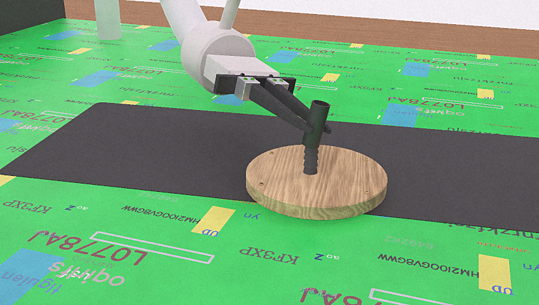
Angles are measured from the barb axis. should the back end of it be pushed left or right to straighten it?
left
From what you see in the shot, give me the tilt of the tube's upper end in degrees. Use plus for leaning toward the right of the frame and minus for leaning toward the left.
11°
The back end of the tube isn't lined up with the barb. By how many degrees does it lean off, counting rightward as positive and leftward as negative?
+11°
